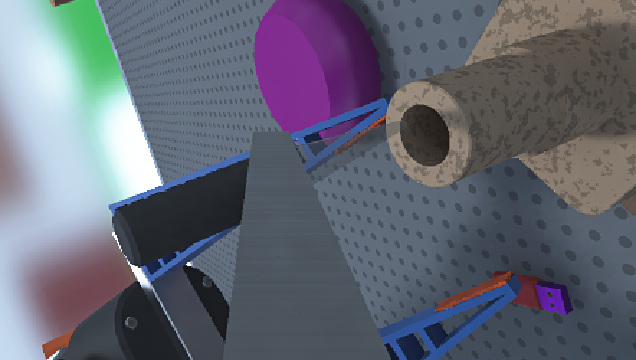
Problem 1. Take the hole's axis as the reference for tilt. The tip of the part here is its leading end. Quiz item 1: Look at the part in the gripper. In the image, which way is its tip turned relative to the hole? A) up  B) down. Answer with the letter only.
A
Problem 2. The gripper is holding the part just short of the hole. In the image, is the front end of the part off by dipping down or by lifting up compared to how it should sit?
up
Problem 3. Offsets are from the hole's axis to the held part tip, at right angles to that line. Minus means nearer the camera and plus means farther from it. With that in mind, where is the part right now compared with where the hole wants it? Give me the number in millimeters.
-3.1 mm
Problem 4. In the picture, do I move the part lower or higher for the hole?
Move it lower in the picture.
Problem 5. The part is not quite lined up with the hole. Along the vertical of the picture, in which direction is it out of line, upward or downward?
Upward
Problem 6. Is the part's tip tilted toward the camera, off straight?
Yes.
